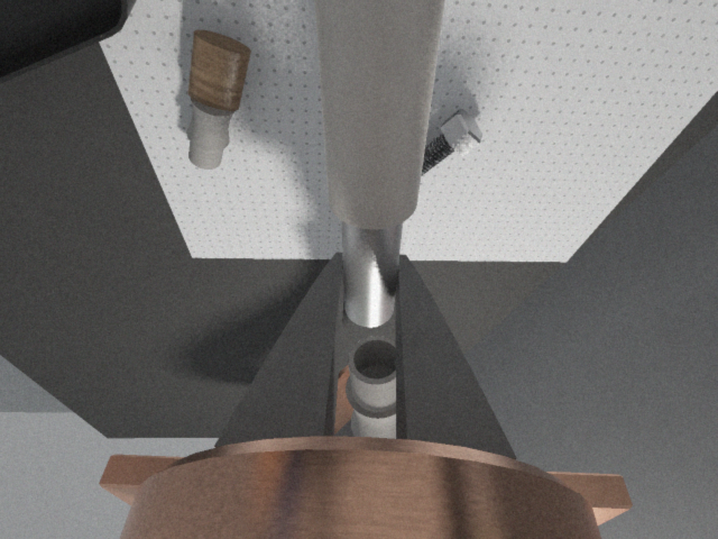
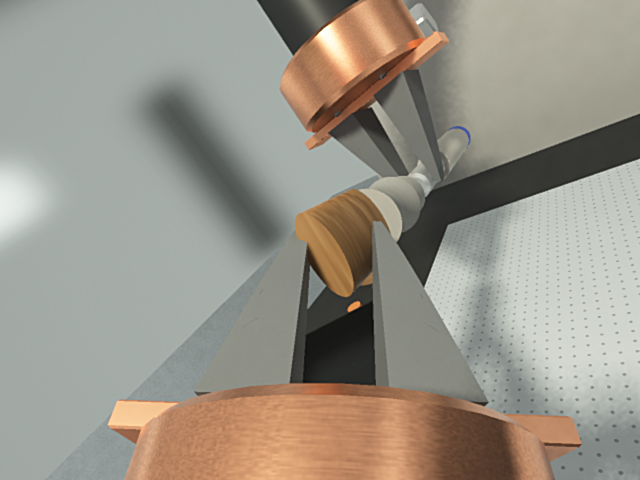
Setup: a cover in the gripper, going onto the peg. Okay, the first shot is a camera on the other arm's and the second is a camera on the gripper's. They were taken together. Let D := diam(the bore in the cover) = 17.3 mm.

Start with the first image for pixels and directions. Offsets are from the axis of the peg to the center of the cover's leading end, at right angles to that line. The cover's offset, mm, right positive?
3.4 mm

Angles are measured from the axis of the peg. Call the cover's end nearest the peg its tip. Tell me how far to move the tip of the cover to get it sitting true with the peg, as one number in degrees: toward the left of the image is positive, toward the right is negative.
-4°

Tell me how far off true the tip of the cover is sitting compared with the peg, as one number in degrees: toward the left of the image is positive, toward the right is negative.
4°

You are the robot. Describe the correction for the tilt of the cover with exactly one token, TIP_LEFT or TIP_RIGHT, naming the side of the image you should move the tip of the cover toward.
TIP_RIGHT

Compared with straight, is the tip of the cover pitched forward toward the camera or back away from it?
The tip is pitched back away from the camera.

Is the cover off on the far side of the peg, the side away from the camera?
No

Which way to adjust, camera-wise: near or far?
Far.
